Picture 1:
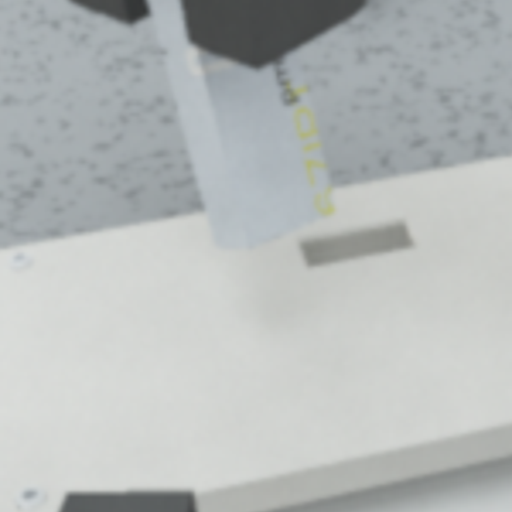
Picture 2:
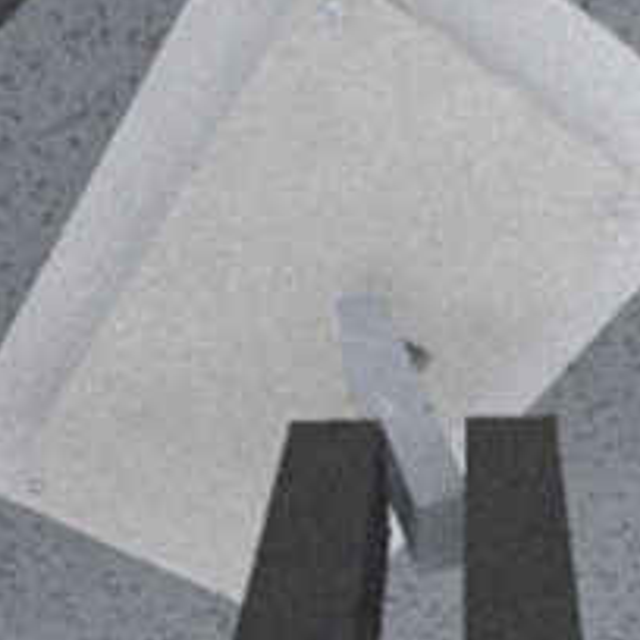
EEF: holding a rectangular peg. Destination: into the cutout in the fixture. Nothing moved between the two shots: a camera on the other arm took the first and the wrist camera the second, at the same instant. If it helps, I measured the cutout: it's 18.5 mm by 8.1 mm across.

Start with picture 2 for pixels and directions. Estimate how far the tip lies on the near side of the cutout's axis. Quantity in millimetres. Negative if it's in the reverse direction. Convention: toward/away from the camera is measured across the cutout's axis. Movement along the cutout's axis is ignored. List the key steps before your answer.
Picture 2: tip at (359, 332), cutout at (390, 378)
Picture 1: tip at (277, 231), cutout at (357, 242)
Let g be the gap along the axis, d the offset away from picture 2's camera, and s the offset to the right in picture 2
s ≈ -6.8 mm
In picture 2 it looks -7.3 mm out along the axis: 0.57 g + 0.82 d + 0.03 s = -7.3
In picture 1 it looks 2.8 mm out along the axis: 0.83 g + 0.31 d + 0.46 s = 2.8
Solving: g = 14.0 mm, d = -18.4 mm
Answer: 18.4

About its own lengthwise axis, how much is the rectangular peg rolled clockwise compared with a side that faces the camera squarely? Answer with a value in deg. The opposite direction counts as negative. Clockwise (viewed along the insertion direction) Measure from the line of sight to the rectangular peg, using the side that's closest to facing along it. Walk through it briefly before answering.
Across its tip, its midline runs from (341, 336) to (377, 328)
Square to the camera, that would run from (342, 339) to (376, 325)
So it's rolled about 13° clockwise
Answer: 13

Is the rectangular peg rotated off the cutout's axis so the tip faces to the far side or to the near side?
near side

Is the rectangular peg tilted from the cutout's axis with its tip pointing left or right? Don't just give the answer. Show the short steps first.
Tip at (359, 332)
30 mm back along its center line: (410, 457)
If it were straight, that would be at (340, 440)
The difference has a component of 72.9 px right
At about 6.7 px/mm, that's 72.9 / 6.7 = 10.9 mm
Its tail end leans asin(10.9 / 30) = 21° that way, so its tip points left
Answer: left

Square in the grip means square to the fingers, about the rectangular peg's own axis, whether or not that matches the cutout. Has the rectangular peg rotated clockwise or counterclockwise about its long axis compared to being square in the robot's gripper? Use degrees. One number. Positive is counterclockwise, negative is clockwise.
-2

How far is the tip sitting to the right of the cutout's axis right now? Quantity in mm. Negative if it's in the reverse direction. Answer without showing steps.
-6.8

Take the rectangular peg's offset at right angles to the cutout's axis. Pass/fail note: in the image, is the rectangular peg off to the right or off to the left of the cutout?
Off to the left

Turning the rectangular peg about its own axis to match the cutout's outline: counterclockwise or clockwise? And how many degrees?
clockwise, 37°
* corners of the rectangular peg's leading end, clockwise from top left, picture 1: (222, 249), (302, 215), (331, 215), (250, 249)
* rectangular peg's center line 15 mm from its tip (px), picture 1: (252, 134)
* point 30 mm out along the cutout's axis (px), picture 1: (338, 80)
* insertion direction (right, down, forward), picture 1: [0.04, 0.76, 0.64]
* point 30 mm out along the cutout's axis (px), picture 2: (378, 478)
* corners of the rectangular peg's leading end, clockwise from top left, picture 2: (337, 299), (374, 291), (380, 363), (345, 371)
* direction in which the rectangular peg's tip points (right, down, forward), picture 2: [-0.35, -0.64, 0.69]
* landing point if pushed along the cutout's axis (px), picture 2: (367, 292)
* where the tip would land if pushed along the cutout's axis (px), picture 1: (289, 307)

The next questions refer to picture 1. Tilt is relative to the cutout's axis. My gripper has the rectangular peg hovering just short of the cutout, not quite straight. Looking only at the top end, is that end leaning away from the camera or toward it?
Away from the camera.

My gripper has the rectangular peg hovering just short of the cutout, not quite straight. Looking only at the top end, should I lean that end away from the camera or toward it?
Toward the camera.
